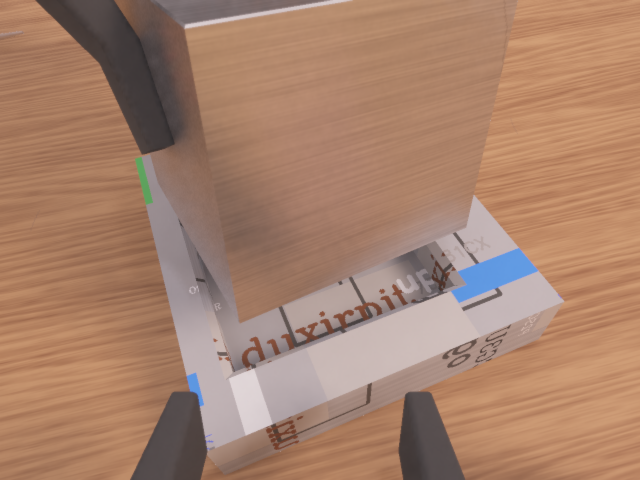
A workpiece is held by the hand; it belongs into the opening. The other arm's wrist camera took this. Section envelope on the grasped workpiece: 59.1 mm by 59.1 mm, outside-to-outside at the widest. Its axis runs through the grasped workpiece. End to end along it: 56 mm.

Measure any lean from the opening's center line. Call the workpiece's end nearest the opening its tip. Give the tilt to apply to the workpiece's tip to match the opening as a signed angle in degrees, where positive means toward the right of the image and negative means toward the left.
+3°
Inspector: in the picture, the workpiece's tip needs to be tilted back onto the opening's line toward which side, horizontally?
Right
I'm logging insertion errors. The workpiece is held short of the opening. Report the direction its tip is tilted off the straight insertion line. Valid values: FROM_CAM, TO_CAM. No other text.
TO_CAM
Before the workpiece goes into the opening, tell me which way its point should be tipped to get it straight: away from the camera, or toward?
Away
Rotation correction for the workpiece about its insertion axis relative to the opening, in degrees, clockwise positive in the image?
+8
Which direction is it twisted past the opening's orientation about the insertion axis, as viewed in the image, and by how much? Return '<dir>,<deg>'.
counterclockwise,8
